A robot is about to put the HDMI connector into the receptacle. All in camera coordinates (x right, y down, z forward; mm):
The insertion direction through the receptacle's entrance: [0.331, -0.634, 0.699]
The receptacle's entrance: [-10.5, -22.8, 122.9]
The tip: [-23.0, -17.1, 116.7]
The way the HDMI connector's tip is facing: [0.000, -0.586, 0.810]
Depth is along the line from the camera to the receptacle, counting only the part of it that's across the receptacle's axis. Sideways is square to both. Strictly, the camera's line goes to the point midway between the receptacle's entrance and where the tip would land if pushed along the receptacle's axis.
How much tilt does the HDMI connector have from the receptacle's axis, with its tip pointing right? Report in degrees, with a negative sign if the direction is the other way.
-11

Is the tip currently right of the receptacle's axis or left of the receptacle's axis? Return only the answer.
left

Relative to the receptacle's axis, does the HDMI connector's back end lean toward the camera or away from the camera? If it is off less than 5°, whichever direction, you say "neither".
toward

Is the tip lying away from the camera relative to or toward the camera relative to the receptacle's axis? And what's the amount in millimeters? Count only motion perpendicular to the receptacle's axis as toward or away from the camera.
away, 5.5 mm
